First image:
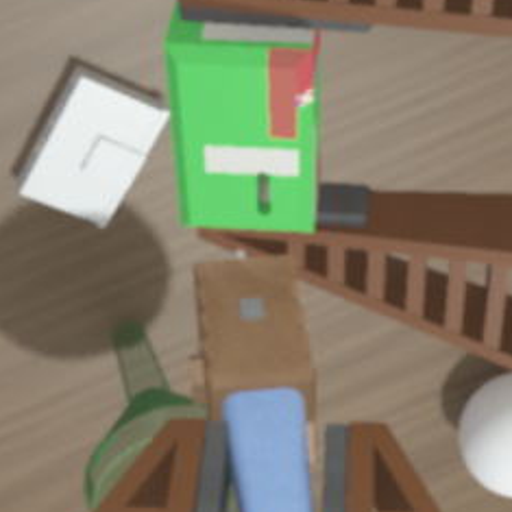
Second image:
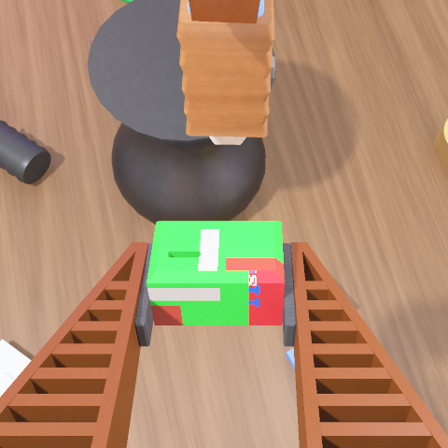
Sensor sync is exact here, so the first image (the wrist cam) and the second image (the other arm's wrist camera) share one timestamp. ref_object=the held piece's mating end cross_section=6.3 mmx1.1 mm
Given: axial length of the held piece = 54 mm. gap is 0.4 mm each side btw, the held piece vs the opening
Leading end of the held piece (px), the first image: (240, 266)
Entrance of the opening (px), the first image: (263, 194)
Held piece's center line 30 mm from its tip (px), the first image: (266, 442)
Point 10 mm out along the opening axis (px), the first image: (256, 238)
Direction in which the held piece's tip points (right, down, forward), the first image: [-0.14, -0.71, 0.69]
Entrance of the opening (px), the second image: (184, 254)
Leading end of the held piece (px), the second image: (227, 142)
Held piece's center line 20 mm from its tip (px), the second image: (226, 47)
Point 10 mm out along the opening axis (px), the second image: (179, 219)
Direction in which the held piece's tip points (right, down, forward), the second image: [-0.03, 0.51, 0.86]
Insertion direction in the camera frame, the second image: [0.00, 0.68, 0.74]
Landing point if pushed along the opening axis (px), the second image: (231, 255)
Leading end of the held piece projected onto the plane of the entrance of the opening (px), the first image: (264, 130)
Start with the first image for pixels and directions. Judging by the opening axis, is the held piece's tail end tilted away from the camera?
No
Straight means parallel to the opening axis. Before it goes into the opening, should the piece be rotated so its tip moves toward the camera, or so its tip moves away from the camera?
It should be rotated so its tip moves toward the camera.
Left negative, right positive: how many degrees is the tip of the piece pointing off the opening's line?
-11°
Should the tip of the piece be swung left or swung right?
It should be swung right.
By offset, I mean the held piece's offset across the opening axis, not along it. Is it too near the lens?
Yes
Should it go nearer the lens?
No
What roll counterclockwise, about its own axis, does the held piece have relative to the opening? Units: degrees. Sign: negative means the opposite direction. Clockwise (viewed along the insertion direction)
0
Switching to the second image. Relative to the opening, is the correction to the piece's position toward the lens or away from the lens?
Away from the lens
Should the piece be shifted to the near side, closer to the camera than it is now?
No
